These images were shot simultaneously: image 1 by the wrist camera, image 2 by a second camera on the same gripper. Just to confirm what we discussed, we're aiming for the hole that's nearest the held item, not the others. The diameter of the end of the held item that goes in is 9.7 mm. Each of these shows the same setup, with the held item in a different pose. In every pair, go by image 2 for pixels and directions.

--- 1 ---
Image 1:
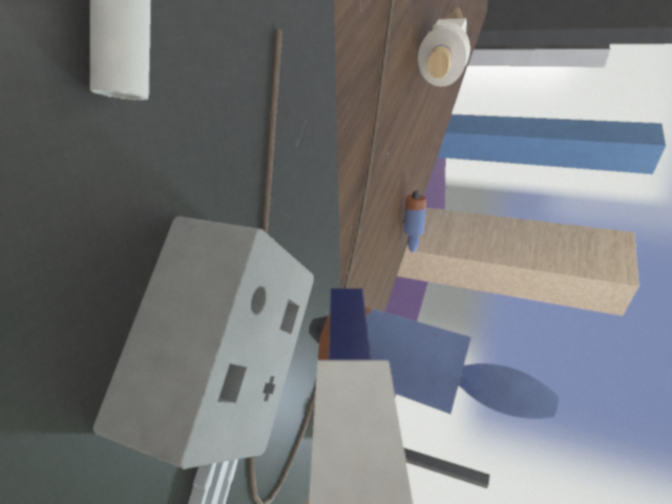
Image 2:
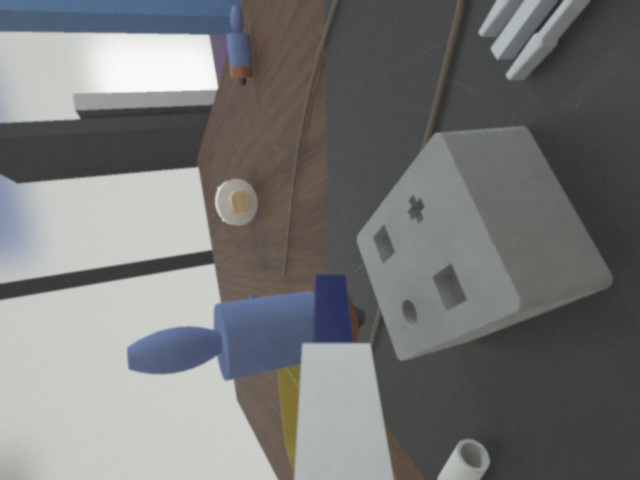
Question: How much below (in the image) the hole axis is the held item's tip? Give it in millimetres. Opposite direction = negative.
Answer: -2.8
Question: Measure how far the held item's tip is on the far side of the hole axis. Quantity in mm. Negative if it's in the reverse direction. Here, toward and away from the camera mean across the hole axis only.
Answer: -3.9
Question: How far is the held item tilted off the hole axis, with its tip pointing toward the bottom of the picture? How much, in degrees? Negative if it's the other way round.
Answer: 3
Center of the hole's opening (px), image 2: [409, 312]
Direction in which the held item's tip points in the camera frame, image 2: [0.91, -0.08, 0.40]

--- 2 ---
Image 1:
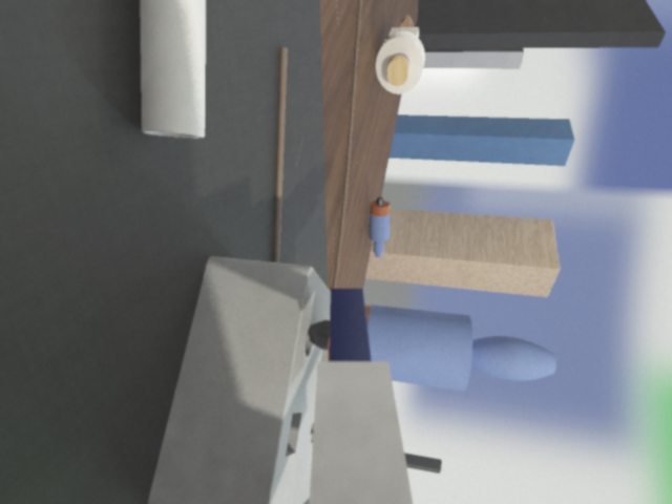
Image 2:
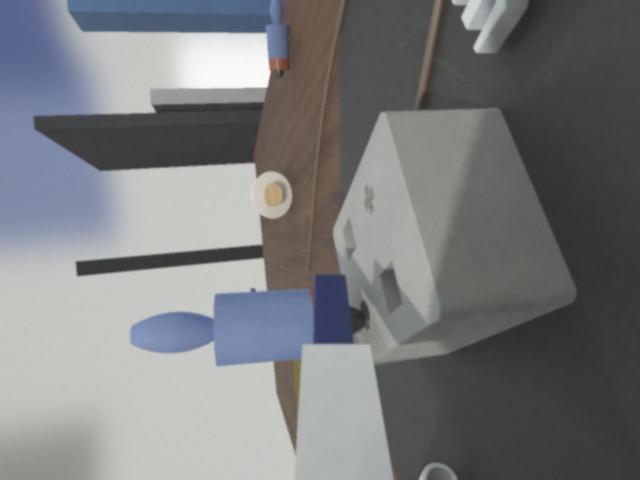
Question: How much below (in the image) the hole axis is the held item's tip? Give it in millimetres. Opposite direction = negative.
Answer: 1.4
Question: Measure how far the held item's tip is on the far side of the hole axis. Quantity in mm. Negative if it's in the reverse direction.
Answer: 2.1
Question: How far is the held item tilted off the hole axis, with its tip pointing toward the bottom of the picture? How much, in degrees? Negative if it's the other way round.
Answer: 3
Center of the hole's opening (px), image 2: [365, 314]
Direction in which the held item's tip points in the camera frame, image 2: [0.99, -0.04, 0.17]

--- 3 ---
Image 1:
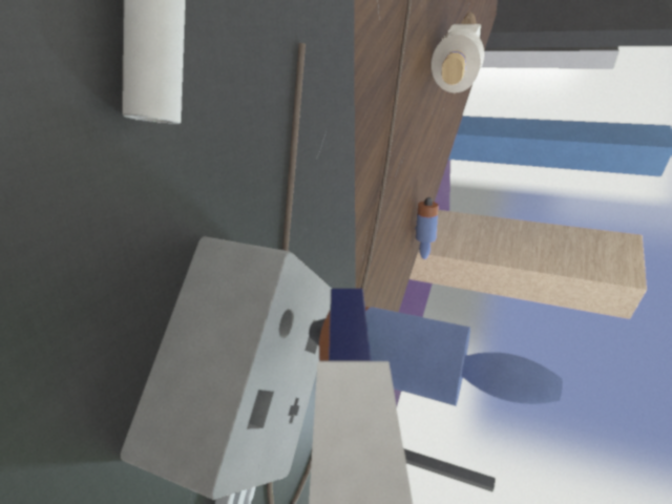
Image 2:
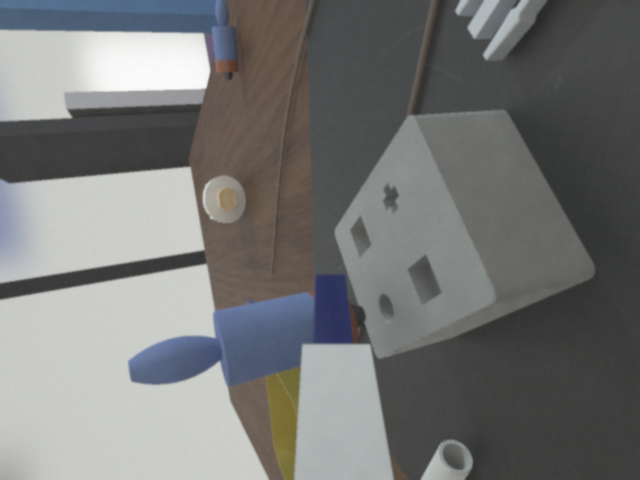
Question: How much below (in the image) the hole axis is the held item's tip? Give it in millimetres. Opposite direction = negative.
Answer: 0.0
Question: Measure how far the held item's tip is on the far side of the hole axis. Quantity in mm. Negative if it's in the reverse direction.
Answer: 0.0
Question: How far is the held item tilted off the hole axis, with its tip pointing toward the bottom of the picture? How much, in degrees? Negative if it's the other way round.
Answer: 0
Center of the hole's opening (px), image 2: [385, 307]
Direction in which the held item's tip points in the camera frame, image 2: [0.92, -0.16, 0.35]

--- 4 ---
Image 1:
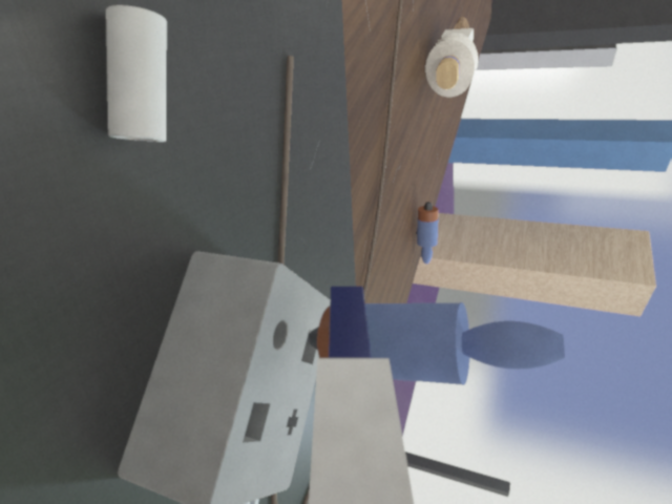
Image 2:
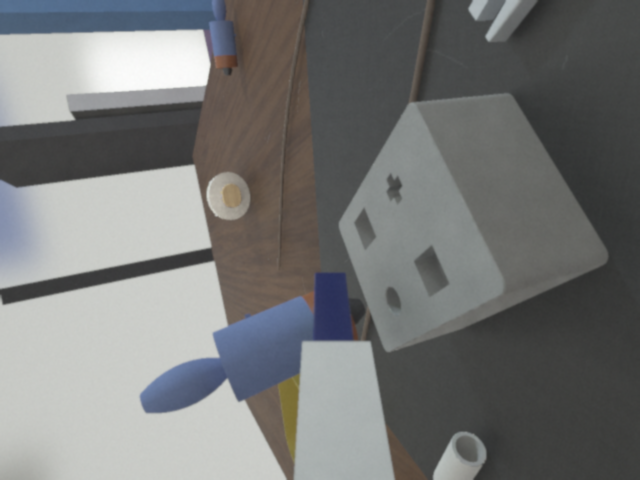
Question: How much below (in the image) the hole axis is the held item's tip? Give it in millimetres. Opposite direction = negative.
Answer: -1.1
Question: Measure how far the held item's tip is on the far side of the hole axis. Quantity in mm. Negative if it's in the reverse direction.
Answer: 1.6
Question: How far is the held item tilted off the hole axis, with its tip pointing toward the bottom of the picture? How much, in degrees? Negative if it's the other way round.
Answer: -8
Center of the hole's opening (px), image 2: [392, 300]
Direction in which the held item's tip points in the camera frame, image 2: [0.90, -0.35, 0.25]

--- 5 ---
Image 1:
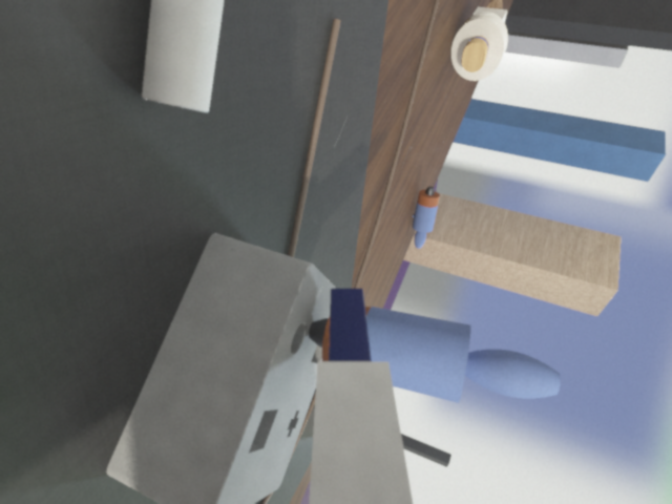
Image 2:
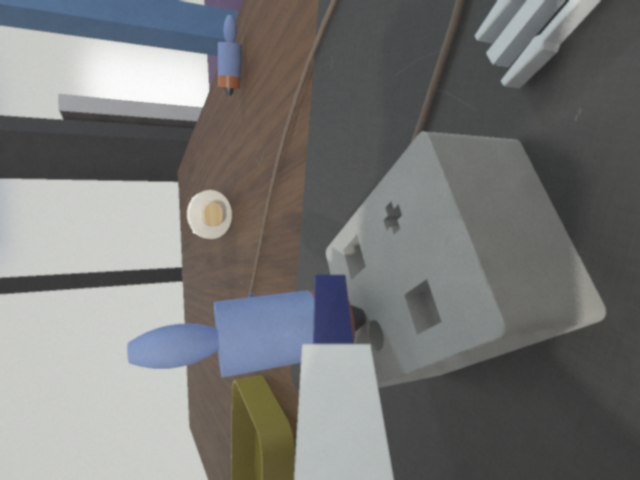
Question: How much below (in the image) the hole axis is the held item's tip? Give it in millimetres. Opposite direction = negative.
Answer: -6.8
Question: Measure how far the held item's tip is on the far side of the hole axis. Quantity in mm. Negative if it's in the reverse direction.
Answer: 5.7
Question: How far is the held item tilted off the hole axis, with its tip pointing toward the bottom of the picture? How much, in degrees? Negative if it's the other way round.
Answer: -1
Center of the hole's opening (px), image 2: [375, 335]
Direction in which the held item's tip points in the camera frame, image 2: [0.95, -0.09, 0.29]

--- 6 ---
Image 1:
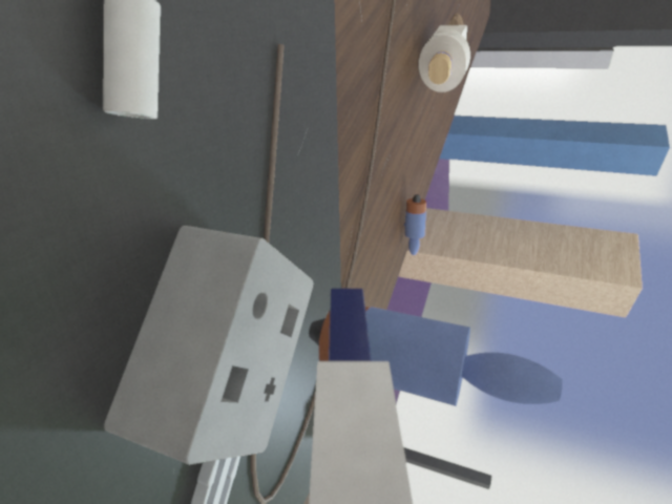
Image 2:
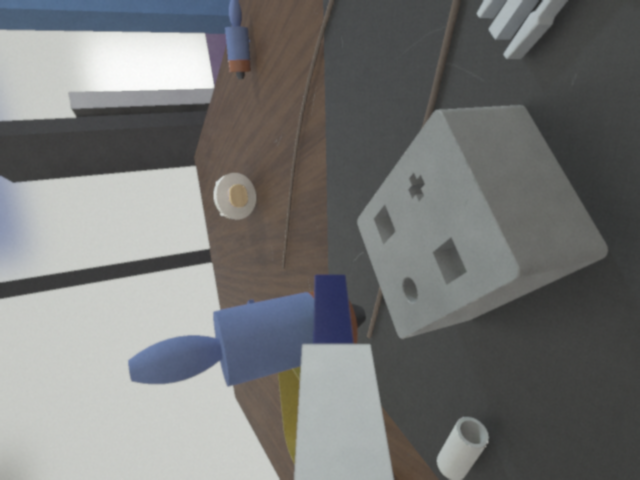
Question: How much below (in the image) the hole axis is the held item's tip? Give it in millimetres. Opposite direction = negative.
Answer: 4.3
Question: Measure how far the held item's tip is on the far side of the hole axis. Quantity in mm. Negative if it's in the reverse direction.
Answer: -5.4
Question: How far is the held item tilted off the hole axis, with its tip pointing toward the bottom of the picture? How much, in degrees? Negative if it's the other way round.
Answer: 0
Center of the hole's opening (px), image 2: [409, 290]
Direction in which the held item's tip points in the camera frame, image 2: [0.92, -0.15, 0.35]
